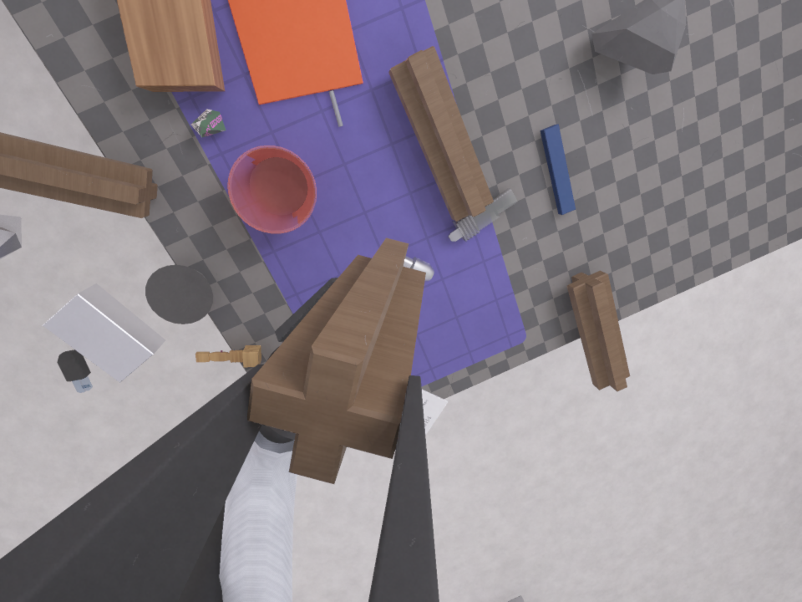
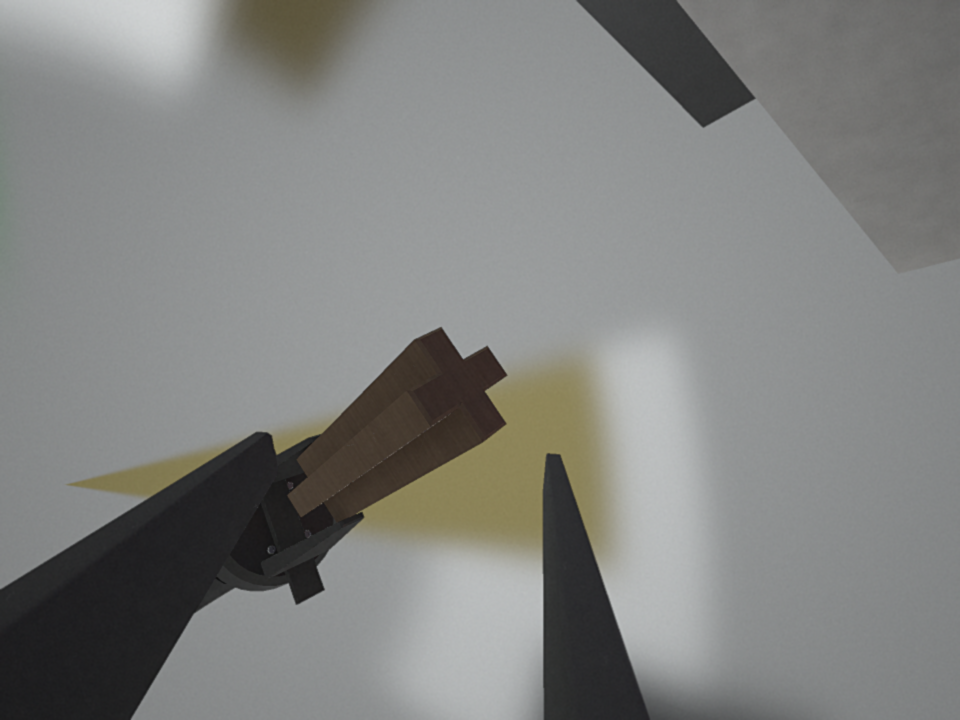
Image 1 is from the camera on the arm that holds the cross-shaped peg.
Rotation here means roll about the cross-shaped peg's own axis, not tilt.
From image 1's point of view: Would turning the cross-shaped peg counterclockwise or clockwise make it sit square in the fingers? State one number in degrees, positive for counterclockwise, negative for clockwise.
12

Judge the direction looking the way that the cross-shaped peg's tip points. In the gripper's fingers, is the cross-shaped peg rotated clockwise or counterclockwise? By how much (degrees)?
clockwise, 12°

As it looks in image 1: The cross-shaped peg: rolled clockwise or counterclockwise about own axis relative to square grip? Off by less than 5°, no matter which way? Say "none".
clockwise

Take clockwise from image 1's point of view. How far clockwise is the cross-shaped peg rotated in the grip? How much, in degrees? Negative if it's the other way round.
12
